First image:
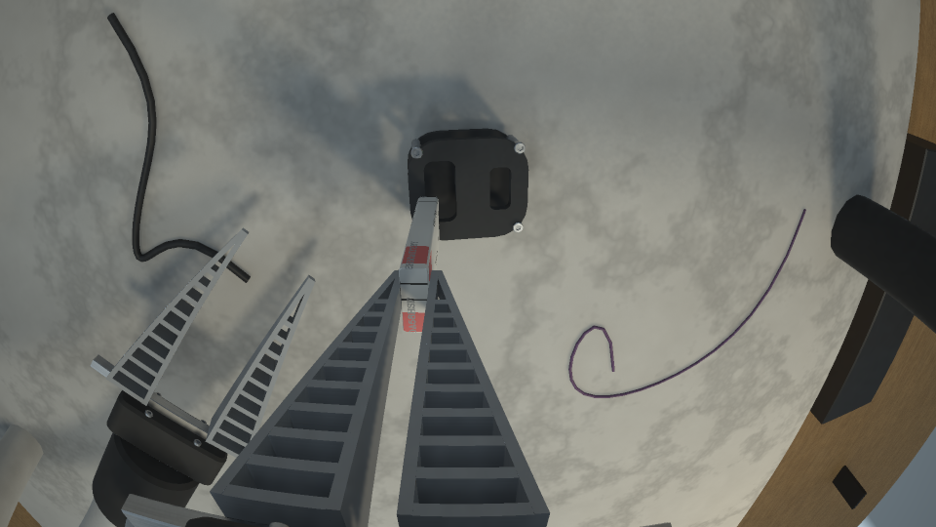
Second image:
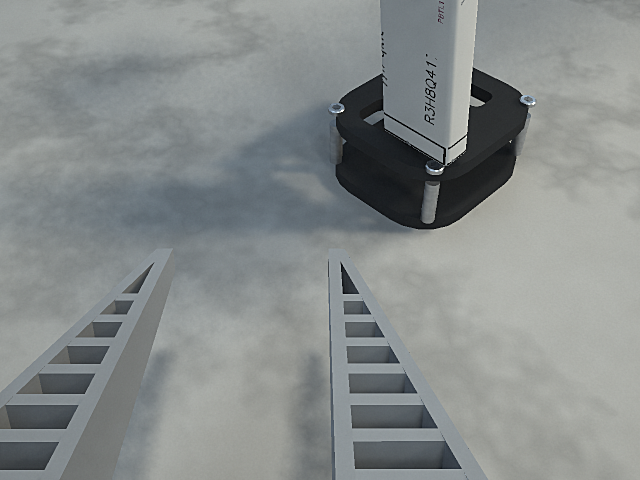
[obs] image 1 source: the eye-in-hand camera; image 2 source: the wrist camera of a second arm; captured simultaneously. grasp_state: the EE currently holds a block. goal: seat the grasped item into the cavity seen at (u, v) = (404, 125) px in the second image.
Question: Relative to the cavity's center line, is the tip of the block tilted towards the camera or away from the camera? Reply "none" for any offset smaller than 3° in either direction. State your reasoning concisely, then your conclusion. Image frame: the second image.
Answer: Tip at (424, 139)
50 mm back along its center line: (426, 8)
If it were straight, that would be at (441, 0)
The difference has a component of 7.4 px towards the camera
At about 1.67 px/mm, that's 7.4 / 1.67 = 4.4 mm
Its rear end leans asin(4.4 / 50) = 5° that way, so its tip points away from the camera
So: away
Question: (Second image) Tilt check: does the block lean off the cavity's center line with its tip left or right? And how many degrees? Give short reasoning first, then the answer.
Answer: Tip at (424, 139)
50 mm back along its center line: (426, 8)
If it were straight, that would be at (441, 0)
The difference has a component of 14.0 px left
At about 3.51 px/mm, that's 14.0 / 3.51 = 4.0 mm
Its rear end leans asin(4.0 / 50) = 5° that way, so its tip points right
So: 5° right
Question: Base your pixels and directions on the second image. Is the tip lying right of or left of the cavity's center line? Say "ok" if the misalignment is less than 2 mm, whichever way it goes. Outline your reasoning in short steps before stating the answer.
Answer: Tip at (424, 139), cavity at (404, 125)
Gap along the axis ≈ 5.3 mm
Pushed straight in, it lands at (422, 152)
Its miss has a component of 20.8 px right
Scale that way ≈ 2.86 px/mm
Offset = 20.8 / 2.86 = 7.3 mm
So: right
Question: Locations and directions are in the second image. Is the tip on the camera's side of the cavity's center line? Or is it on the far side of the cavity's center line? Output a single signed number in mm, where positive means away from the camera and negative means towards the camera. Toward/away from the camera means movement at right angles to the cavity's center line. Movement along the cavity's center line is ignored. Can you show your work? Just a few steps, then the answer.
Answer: The second image: tip at (424, 139), cavity at (404, 125)
The first image: tip at (428, 221), cavity at (440, 192)
Let g be the gap along the axis, d the offset away from the second image's camera, and s the offset to the right in the second image
s ≈ 7.3 mm
In the second image it looks -4.4 mm out along the axis: 0.81 g + 0.59 d - 0.01 s = -4.4
In the first image it looks -9.9 mm across the axis (right is positive): 0.9 d + 0.44 s = -9.9
Solving: g = 5.3 mm, d = -14.6 mm
So: -14.6
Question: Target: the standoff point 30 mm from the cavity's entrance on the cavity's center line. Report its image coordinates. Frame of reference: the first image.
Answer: (445, 212)
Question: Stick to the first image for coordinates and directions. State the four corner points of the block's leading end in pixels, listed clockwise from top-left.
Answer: (417, 196), (438, 196), (439, 246), (419, 246)
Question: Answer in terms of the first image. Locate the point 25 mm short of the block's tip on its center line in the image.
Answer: (425, 240)
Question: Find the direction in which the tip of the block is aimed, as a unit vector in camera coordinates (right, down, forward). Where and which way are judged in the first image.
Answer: [-0.01, -0.45, 0.89]
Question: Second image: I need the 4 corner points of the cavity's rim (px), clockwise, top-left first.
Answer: (353, 114), (384, 95), (457, 136), (427, 157)
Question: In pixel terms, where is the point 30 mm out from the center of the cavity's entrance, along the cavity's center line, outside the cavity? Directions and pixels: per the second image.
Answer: (412, 50)
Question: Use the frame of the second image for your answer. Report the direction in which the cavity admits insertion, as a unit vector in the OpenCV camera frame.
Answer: [-0.01, 0.70, 0.71]
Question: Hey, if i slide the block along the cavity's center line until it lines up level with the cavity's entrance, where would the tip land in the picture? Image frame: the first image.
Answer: (428, 218)
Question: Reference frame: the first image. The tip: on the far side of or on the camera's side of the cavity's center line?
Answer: far side
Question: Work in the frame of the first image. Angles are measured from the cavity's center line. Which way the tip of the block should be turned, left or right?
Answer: It should be turned to the left.
